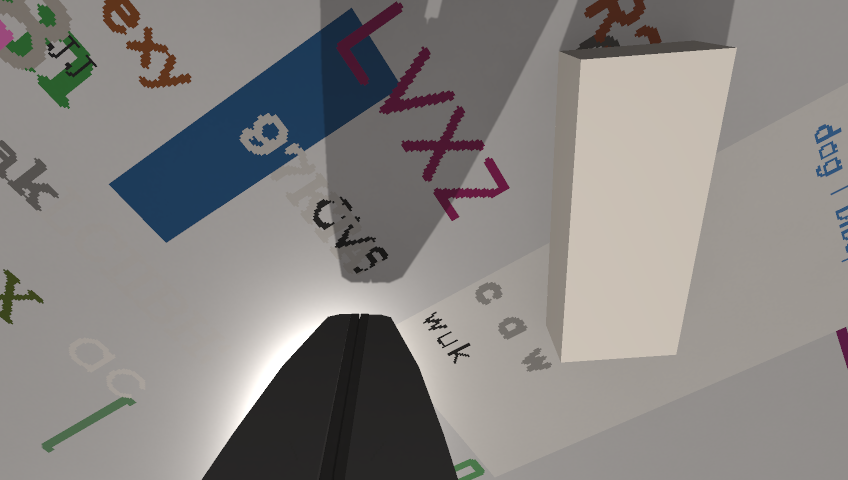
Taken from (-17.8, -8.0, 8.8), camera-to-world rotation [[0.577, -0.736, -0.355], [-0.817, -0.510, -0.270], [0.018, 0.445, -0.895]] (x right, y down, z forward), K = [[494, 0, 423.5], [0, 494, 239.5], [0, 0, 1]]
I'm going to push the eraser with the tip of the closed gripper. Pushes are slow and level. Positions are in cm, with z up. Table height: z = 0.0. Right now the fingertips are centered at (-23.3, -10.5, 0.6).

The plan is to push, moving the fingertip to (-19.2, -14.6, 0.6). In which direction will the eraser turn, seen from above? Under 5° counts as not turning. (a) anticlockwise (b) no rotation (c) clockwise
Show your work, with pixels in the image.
The push goes from (360, 321) to (652, 276).
In the image, it goes mostly right.
The center of mass is at (622, 214).
The push's line passes below the center of mass.
Pushing right, below the center of mass, turns it counterclockwise.
Answer: a
